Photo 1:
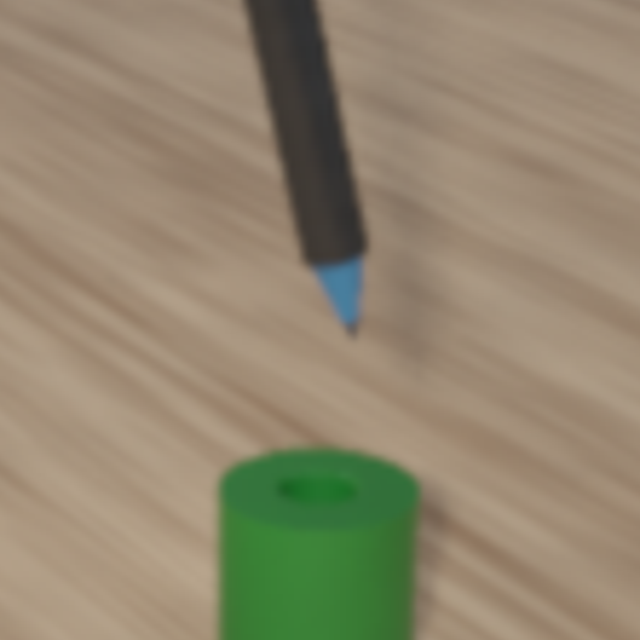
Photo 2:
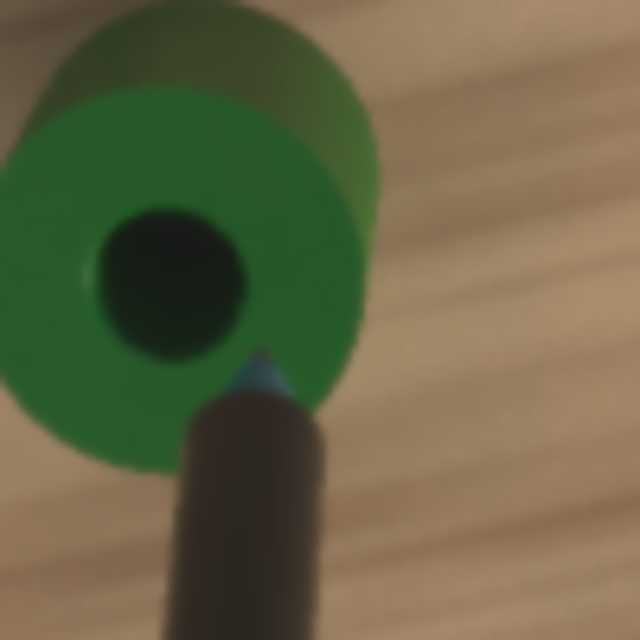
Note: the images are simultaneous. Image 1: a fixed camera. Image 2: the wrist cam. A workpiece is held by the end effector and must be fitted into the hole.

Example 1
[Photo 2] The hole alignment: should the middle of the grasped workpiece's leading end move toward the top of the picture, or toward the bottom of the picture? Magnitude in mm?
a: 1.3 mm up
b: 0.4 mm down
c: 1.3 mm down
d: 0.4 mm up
c

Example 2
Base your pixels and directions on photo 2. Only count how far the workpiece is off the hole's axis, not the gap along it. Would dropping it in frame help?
Yes

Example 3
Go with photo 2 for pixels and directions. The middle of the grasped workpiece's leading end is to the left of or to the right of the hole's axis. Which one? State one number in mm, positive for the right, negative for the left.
6.8

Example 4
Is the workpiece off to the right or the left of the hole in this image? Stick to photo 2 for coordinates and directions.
The right

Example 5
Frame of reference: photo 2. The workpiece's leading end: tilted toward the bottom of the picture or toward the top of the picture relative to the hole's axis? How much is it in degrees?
up, 14°
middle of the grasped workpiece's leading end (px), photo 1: (354, 338)
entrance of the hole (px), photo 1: (318, 487)
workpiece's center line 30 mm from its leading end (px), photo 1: (298, 80)
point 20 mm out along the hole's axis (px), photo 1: (322, 323)
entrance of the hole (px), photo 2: (166, 284)
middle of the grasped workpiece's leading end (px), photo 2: (261, 354)
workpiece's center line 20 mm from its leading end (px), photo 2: (246, 546)
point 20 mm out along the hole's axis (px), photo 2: (138, 372)
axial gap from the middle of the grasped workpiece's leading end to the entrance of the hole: 20.6 mm
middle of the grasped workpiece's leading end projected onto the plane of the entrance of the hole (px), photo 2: (281, 264)
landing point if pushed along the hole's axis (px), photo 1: (349, 509)

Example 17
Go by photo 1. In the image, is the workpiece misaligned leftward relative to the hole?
No

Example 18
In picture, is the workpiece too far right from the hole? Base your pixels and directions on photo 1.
Yes
